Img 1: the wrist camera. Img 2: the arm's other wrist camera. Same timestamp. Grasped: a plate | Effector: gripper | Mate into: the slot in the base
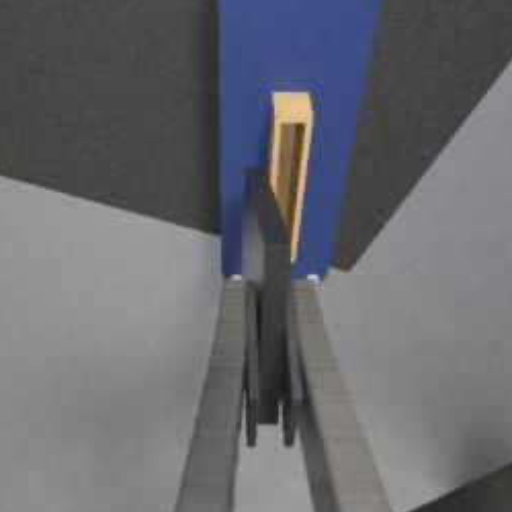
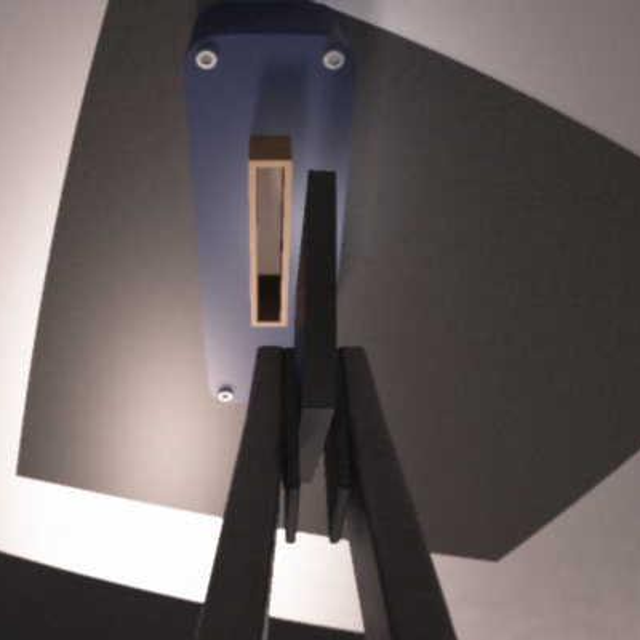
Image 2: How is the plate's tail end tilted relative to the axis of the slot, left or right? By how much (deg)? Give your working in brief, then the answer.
Leading end at [313, 238]
50 mm back along its center line: [308, 445]
If it were straight, that would be at [327, 408]
The difference has a component of 18.9 px left
At about 5.23 px/mm, that's 18.9 / 5.23 = 3.6 mm
Its tail end leans asin(3.6 / 50) = 4° that way, so its leading end points right
Answer: left, 4°

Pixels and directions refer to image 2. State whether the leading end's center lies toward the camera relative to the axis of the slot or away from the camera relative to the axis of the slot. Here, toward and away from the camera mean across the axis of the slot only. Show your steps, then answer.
Image 2: leading end at [313, 238], slot at [269, 251]
Image 1: leading end at [252, 246], slot at [286, 198]
Let g be the gap along the axis, d the offset away from image 2's camera, and s the offset to the right in image 2
s ≈ 10.7 mm
In image 2 it looks -2.9 mm out along the axis: 0.62 g + 0.78 d - 0.04 s = -2.9
In image 1 it looks 13.0 mm out along the axis: 0.63 g - 0.77 d - 0.07 s = 13.0
Solving: g = 9.1 mm, d = -10.4 mm
Answer: toward

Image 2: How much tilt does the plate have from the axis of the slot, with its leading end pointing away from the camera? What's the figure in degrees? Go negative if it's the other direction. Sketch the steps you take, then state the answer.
Leading end at [313, 238]
50 mm back along its center line: [308, 445]
If it were straight, that would be at [327, 408]
The difference has a component of 46.4 px away from the camera
At about 3.13 px/mm, that's 46.4 / 3.13 = 14.8 mm
Its tail end leans asin(14.8 / 50) = 17° that way, so its leading end points toward the camera
Answer: -17
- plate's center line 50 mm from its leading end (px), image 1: [271, 341]
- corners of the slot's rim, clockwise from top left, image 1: [281, 122], [305, 122], [290, 258], [270, 258]
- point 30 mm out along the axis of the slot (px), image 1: [293, 270]
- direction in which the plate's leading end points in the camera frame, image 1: [-0.05, -0.53, 0.84]
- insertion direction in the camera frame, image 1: [0.00, -0.76, 0.65]
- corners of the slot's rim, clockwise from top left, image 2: [255, 167], [284, 167], [280, 322], [257, 322]
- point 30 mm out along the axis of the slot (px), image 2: [270, 336]
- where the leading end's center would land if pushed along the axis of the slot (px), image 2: [311, 216]
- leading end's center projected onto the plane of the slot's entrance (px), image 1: [251, 226]
